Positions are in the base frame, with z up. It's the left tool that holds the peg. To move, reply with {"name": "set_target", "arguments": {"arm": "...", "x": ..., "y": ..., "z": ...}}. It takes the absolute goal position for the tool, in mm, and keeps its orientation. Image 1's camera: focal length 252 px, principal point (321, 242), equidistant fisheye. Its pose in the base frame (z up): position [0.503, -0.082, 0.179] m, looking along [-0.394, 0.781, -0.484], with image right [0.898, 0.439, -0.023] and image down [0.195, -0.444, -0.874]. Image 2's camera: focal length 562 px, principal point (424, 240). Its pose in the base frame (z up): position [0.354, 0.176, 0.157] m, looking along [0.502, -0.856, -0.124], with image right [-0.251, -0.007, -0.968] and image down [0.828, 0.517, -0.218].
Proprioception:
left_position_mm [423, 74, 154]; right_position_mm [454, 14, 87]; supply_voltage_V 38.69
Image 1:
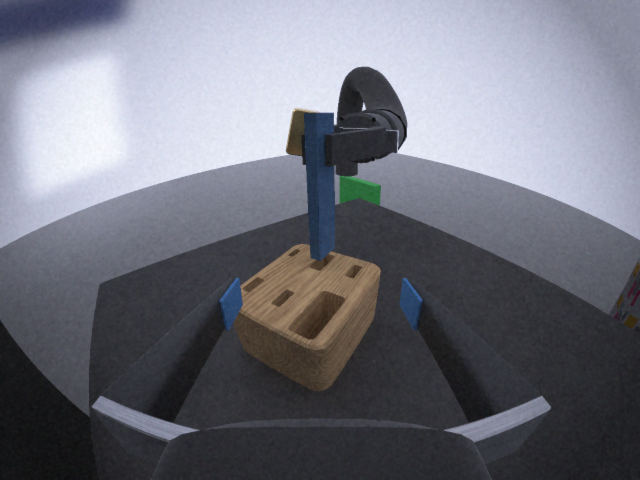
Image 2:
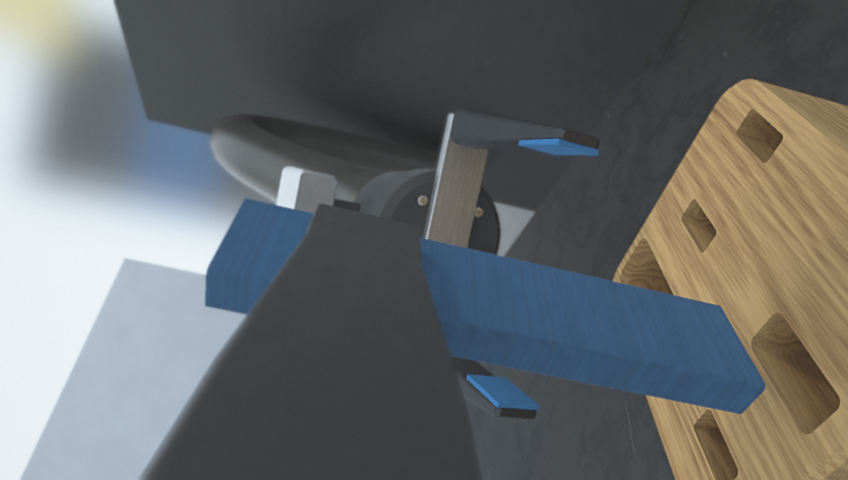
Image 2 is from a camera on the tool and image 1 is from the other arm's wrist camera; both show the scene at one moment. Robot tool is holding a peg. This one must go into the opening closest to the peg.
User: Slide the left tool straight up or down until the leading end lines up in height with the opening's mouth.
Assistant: {"name": "set_target", "arguments": {"arm": "left", "x": 423, "y": 74, "z": 142}}
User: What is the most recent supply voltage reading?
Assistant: 38.69 V
